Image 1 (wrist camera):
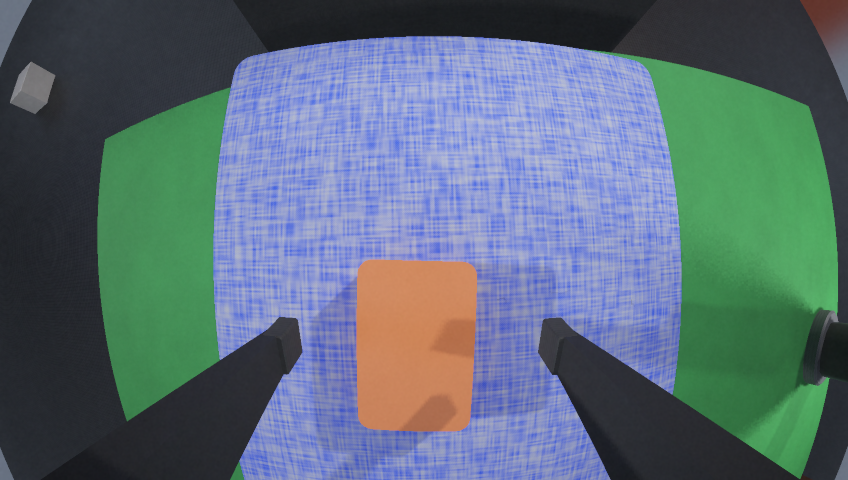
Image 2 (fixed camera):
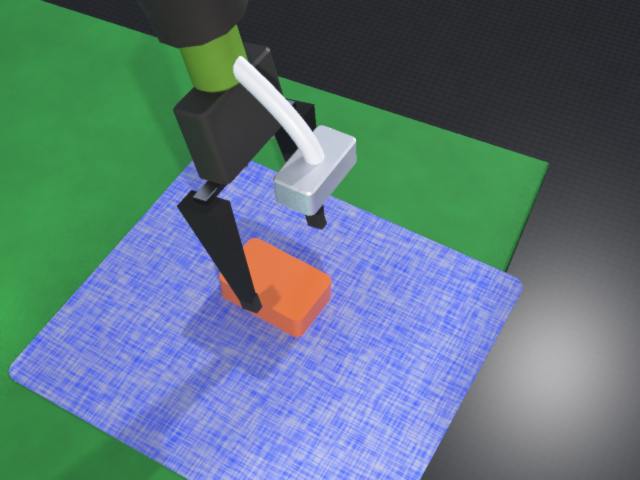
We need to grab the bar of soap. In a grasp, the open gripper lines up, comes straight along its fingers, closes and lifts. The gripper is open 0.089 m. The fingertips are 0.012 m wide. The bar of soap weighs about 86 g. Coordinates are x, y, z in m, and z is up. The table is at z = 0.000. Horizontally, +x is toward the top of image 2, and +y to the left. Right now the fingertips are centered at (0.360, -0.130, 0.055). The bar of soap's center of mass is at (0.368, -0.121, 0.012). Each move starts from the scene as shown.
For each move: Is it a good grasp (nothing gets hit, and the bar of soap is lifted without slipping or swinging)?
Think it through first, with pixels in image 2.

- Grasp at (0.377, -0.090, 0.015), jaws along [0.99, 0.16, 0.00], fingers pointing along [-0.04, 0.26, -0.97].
Open fingertips: (233, 234) and (245, 318)
Their height above the table: 0.015 m
Way in: clear.
The fingers overlap it by 0.011 m from their tips.
They meet a corner or a slope.
That's too steep for friction to hold.
Answer: No.

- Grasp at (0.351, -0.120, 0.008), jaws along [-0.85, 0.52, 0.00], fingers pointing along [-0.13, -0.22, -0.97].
Open fingertips: (245, 344) and (303, 269)
Their height above the table: 0.008 m
Way in: clear.
The fingers overlap it by 0.019 m from their tips.
Width at the pads: 0.053 m
Once gripped, the pads press on it head-on.
Weight: about 86 g
Center of mass: (275, 286)
The pads can hold that.
Answer: Yes.

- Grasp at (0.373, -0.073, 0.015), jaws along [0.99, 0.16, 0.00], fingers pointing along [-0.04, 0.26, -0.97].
Open fingertips: (214, 238) and (225, 323)
Their height above the table: 0.015 m
Way in: clear.
The fingers overlap it by 0.012 m from their tips.
They meet a corner or a slope.
That's too steep for friction to hold.
Answer: No.

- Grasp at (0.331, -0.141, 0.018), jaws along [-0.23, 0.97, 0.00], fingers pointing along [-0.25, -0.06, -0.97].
Open fingertips: (245, 330) and (351, 309)
Their height above the table: 0.018 m
Way in: clear.
The fingers overlap it by 0.008 m from their tips.
They meet a corner or a slope.
That's too steep for friction to hold.
Answer: No.

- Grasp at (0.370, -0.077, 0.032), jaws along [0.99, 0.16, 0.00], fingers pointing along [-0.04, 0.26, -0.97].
Open fingertips: (217, 229) and (228, 315)
Their height above the table: 0.032 m
Way in: clear.
Between the pads: nothing. They close 0.006 m short of it.
Answer: No.

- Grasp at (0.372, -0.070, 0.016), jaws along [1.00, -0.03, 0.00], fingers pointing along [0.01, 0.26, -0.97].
Open fingertips: (210, 324) and (221, 238)
Their height above the table: 0.016 m
Way in: clear.
The fingers overlap it by 0.010 m from their tips.
They meet a corner or a slope.
That's too steep for friction to hold.
Answer: No.

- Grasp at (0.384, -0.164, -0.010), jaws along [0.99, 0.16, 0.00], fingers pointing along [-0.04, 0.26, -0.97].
Open fingertips: (318, 246) and (335, 329)
Their height above the table: -0.010 m
Way in: a finger hits the table at (349, 328).
Answer: No.

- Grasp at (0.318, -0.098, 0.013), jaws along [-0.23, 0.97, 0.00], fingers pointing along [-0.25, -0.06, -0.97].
Open fingertips: (191, 346) and (299, 325)
Their height above the table: 0.013 m
Way in: a finger hits the bar of soap at (297, 308).
Answer: No.
